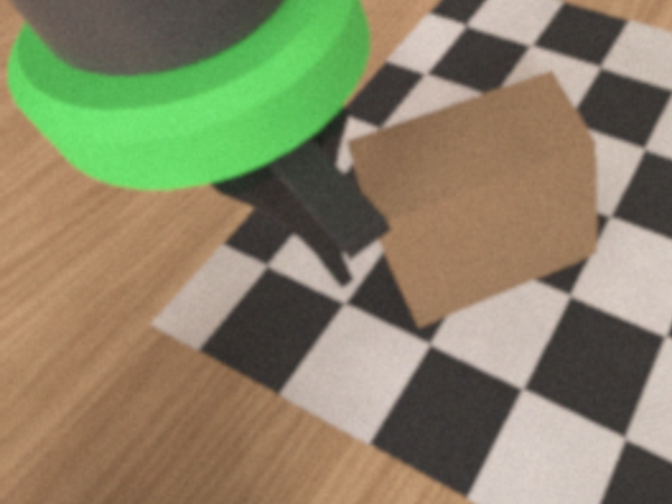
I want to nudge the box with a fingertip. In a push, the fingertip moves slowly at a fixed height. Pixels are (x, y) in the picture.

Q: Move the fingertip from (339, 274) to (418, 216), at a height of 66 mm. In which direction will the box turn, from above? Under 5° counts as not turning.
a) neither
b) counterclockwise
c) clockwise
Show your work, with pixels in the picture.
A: In the picture, it goes mostly right.
The center of mass is at (483, 202). Projected to the push's height, it's at (476, 170).
The push's line passes through the center of mass.
Pushing right, through the center of mass, slides it with almost no turn.
Answer: a
